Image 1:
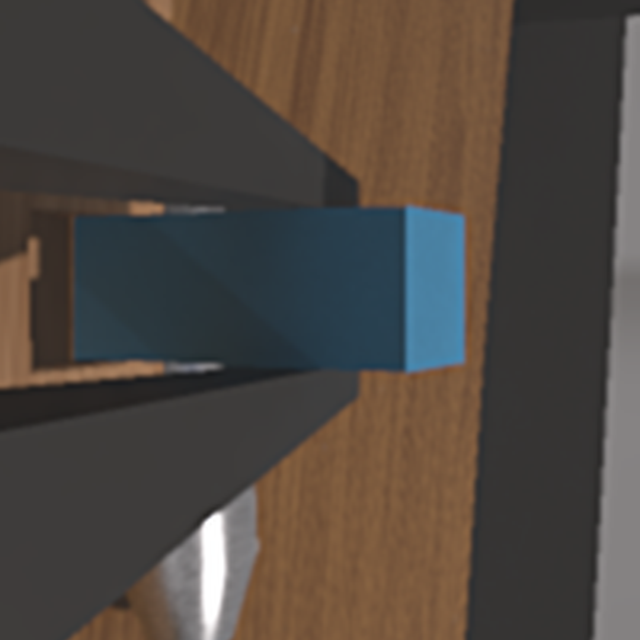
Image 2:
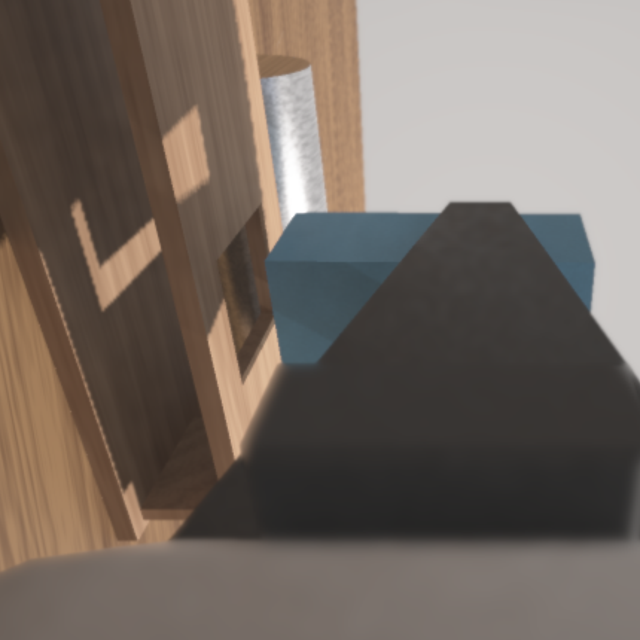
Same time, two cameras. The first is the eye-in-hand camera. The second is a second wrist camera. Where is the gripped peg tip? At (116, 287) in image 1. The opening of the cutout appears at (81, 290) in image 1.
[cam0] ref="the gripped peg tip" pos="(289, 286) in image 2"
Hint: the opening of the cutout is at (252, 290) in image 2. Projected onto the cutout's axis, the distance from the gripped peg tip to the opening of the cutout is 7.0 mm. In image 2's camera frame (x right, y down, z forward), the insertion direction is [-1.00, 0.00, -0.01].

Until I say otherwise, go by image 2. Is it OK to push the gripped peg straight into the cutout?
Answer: Yes. It's lined up and straight, so slide it straight in.
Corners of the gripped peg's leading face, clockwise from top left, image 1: (74, 216), (155, 223), (155, 352), (74, 359)
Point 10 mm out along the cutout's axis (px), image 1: (126, 290)
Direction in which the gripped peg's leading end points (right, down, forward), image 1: [-0.97, 0.00, 0.24]
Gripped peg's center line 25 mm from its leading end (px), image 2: (415, 287)
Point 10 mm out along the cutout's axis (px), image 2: (303, 291)
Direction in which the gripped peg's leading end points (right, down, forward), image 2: [-1.00, -0.01, -0.01]
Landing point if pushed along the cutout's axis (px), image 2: (253, 286)
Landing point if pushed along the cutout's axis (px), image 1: (84, 287)
